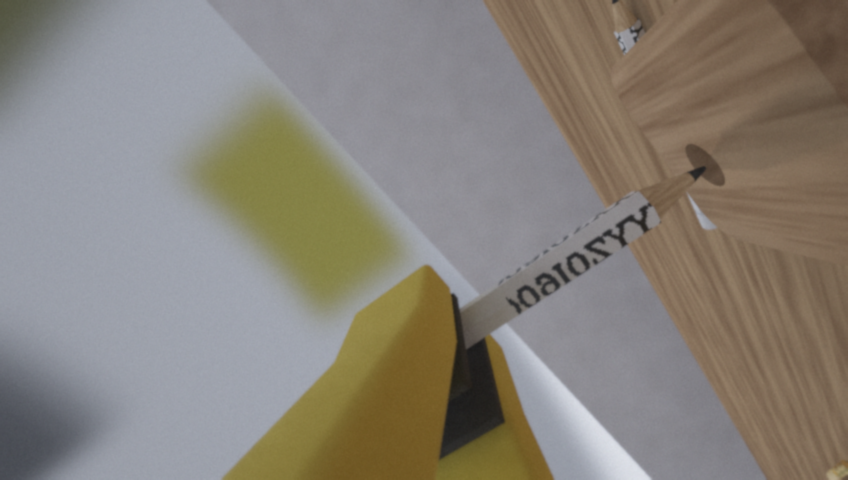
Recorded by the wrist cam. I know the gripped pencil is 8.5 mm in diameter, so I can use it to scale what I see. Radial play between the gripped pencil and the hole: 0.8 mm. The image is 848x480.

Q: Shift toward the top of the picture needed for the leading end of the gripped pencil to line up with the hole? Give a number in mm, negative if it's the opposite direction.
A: 0

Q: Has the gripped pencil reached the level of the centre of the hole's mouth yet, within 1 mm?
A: Yes
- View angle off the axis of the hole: 70 degrees
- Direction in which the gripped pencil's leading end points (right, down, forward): [0.78, -0.58, -0.23]
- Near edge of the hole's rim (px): [713, 158]
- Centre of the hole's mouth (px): [704, 165]
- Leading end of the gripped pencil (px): [704, 167]
